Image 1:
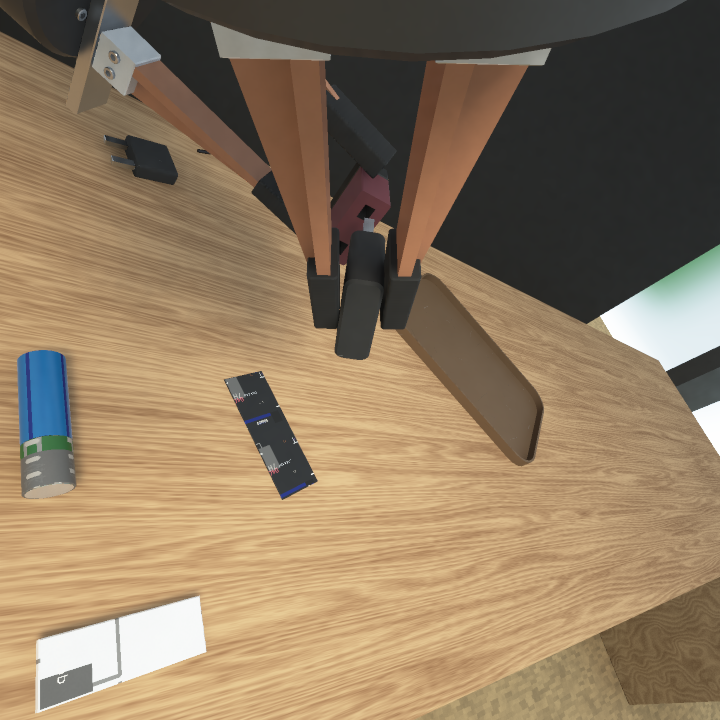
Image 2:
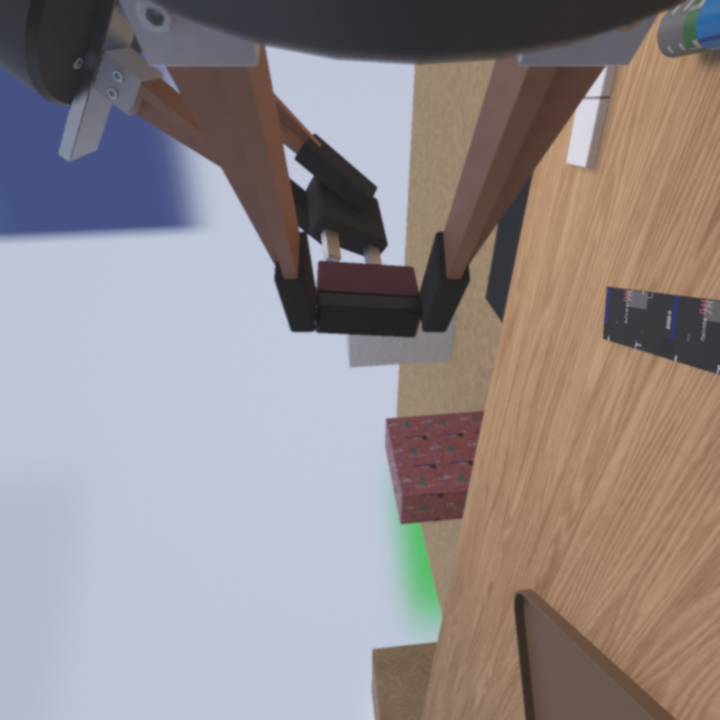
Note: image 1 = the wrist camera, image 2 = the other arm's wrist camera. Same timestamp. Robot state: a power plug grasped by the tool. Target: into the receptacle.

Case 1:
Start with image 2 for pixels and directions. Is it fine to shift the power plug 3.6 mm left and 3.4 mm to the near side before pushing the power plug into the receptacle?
No. That move goes the wrong way. Swing the power plug's rear end 4 degrees right and 9 degrees to the far side, pivoting on its leading end. Roll it 24 degrees clockwise, as seen from its rear end. Move the power plug 3.6 mm right and 3.4 mm to the near side. Then push it straight in.
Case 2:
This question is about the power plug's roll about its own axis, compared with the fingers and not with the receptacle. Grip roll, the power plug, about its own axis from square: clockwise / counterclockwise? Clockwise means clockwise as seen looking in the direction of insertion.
Clockwise
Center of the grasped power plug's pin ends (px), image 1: [364, 248]
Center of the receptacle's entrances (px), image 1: [352, 231]
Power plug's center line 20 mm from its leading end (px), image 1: [361, 275]
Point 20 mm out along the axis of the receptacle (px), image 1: [352, 262]
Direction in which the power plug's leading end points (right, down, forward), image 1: [0.06, -0.71, 0.70]
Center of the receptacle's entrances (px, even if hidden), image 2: [364, 278]
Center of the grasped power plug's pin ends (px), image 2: [354, 267]
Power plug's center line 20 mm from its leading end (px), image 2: [349, 236]
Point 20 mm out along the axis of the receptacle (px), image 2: [361, 249]
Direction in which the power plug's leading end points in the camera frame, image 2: [0.12, 0.83, -0.54]
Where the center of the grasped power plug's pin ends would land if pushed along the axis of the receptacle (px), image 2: [356, 285]
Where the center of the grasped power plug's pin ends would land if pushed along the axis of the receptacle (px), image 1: [363, 230]
